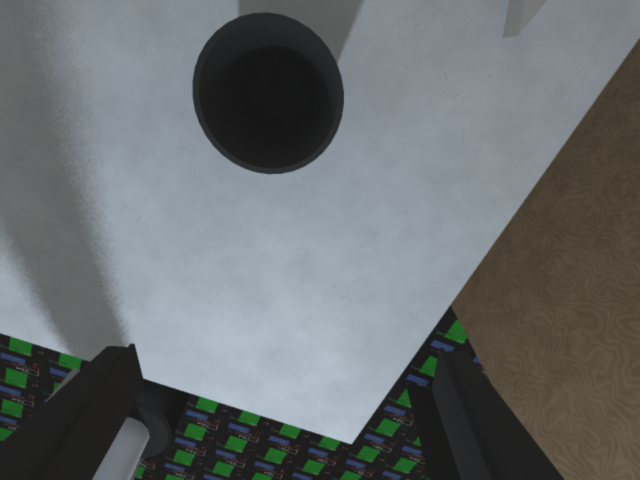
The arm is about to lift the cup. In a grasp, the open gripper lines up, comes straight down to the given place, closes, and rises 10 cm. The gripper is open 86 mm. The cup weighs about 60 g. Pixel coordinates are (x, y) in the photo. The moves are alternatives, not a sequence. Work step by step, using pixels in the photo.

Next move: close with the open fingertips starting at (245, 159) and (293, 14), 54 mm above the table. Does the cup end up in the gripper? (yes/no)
Way in: clear.
The fingers overlap it by 25 mm from their tips.
Width at the pads: 78 mm
Once gripped, the pads press on it head-on.
Weight: about 60 g
Center of mass: (277, 94), 4 mm horizontally from the middle of where it's gripped
The pads can hold that.
Answer: yes

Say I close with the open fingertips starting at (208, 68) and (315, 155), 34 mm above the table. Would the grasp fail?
Way in: clear.
The fingers overlap it by 44 mm from their tips.
Width at the pads: 76 mm
Once gripped, the pads press on it about 10° from head-on.
Weight: about 60 g
Center of mass: (277, 94), 16 mm horizontally from the middle of where it's gripped
The pads can hold that.
Answer: No

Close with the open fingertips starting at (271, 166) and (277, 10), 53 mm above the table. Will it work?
Way in: clear.
The fingers overlap it by 25 mm from their tips.
Width at the pads: 79 mm
Once gripped, the pads press on it head-on.
Weight: about 60 g
Center of mass: (277, 94), 2 mm horizontally from the middle of where it's gripped
The pads can hold that.
Answer: Yes

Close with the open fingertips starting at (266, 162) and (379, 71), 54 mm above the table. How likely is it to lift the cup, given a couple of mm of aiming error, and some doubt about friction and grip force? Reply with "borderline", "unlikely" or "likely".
Way in: a finger hits the cup at (257, 167).
Answer: unlikely

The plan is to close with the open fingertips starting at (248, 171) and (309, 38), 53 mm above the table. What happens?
Way in: a finger hits the cup at (294, 24).
Answer: A finger hits the cup on the way in.

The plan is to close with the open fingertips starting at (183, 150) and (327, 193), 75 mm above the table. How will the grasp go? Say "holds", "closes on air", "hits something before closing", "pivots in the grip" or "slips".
Way in: clear.
The fingers overlap it by 3 mm from their tips.
They meet a corner or a slope.
That's too steep for friction to hold.
Answer: slips

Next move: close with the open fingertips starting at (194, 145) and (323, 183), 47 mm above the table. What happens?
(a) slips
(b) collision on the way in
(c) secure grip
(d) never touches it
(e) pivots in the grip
Way in: clear.
The fingers overlap it by 31 mm from their tips.
They meet a corner or a slope.
That's too steep for friction to hold.
Answer: a

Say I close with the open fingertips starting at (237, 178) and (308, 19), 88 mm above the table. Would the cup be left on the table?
Way in: clear.
Between the pads: nothing. They close 10 mm short of it.
Answer: Yes
